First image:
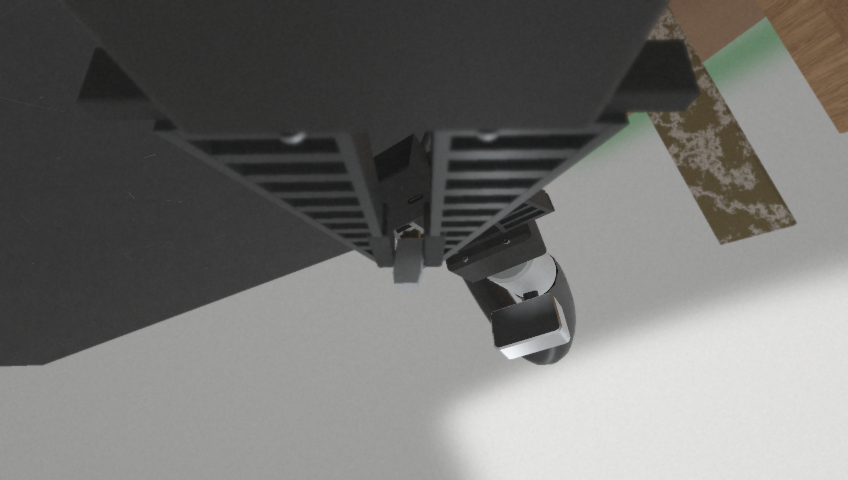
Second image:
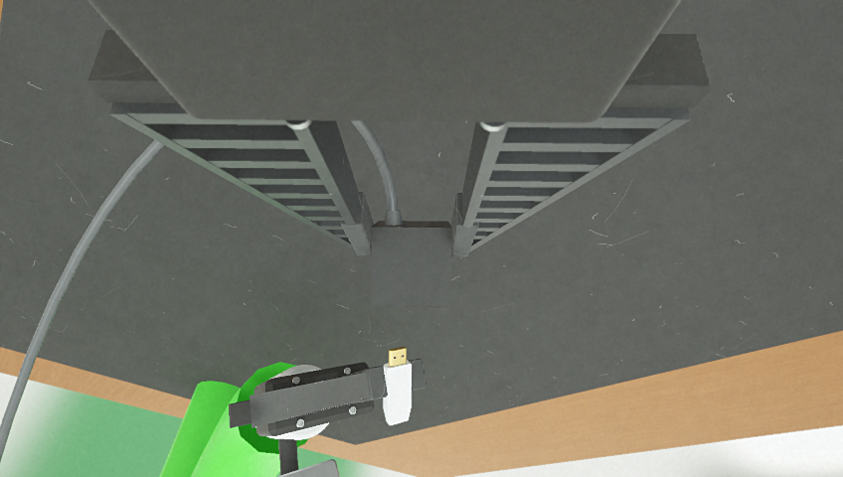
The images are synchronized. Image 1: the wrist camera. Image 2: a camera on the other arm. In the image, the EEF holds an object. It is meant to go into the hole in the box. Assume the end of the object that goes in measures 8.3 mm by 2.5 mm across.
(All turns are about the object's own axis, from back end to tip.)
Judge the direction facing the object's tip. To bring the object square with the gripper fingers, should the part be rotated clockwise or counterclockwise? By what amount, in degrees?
Counterclockwise, 4°
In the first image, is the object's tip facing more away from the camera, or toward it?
Away
